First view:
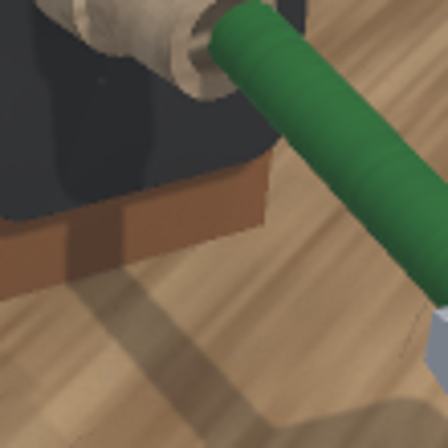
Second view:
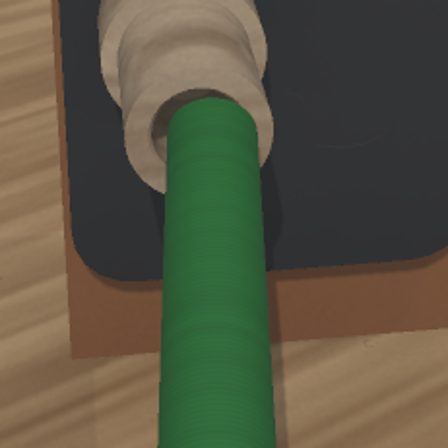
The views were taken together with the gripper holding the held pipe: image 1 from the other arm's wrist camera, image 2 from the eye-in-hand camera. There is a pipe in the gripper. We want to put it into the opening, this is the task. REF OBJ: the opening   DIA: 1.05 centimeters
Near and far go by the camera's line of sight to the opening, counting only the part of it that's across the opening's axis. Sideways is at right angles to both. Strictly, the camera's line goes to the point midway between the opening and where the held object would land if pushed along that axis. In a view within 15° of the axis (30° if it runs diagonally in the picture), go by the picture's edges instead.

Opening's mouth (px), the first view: [224, 38]
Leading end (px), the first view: [243, 34]
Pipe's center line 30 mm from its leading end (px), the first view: [389, 188]
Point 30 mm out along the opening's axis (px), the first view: [397, 147]
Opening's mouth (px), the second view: [199, 134]
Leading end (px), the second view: [212, 134]
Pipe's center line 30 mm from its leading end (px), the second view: [215, 365]
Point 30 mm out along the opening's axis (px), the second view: [234, 315]
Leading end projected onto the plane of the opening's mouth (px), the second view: [210, 124]
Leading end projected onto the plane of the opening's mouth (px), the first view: [233, 28]
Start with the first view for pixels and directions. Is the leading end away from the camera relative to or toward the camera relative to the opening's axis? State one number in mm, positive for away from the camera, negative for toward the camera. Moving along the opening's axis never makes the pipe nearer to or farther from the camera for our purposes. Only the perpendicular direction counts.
0.4
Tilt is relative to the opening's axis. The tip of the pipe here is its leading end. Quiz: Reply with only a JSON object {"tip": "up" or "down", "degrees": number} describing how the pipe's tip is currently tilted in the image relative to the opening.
{"tip": "up", "degrees": 11}
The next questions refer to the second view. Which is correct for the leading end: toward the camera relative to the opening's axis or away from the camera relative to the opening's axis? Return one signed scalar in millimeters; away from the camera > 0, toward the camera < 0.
-0.9
